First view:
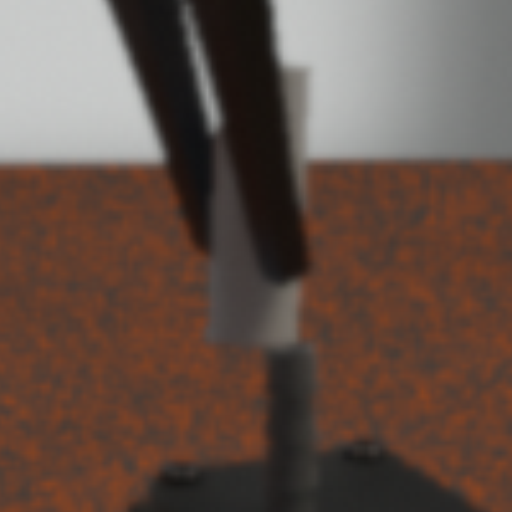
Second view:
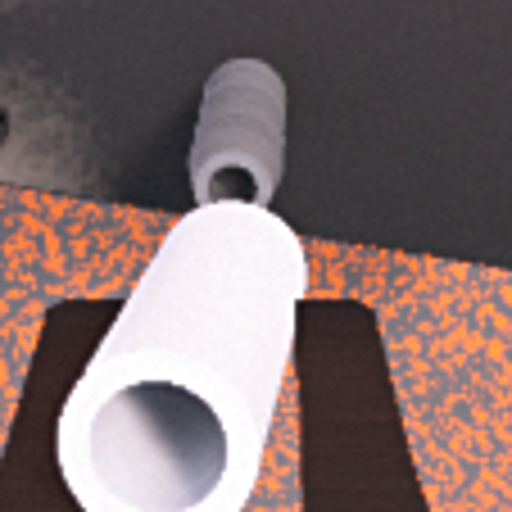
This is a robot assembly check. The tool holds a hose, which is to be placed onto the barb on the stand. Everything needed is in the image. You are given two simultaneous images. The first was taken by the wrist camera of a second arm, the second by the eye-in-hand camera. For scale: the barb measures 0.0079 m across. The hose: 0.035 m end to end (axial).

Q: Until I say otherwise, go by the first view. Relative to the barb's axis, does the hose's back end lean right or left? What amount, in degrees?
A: 2° right
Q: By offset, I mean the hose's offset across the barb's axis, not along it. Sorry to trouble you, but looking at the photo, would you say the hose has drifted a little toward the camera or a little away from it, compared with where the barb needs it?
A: toward
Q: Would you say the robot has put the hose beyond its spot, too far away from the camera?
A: No
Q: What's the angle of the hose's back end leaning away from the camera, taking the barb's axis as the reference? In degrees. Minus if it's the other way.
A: 7
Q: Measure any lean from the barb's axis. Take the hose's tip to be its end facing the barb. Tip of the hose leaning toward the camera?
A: Yes
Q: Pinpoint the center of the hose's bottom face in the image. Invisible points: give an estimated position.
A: [252, 342]
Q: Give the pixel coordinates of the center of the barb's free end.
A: [292, 348]
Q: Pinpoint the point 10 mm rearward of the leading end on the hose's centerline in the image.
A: [255, 265]
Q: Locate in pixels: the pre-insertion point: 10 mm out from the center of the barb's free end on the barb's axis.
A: [294, 274]
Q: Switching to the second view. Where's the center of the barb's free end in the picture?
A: [232, 188]
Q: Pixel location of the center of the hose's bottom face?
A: [232, 272]
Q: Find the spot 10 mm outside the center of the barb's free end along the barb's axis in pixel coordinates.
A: [226, 233]
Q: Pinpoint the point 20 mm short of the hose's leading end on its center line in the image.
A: [195, 359]
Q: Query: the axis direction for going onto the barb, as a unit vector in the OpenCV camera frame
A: [0.05, -0.26, 0.97]
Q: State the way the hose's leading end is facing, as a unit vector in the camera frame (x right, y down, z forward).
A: [0.13, -0.17, 0.98]
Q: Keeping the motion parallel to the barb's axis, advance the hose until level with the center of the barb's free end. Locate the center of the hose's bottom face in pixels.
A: [233, 264]
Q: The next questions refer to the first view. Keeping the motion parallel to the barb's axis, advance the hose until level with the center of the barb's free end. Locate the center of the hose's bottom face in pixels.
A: [251, 354]
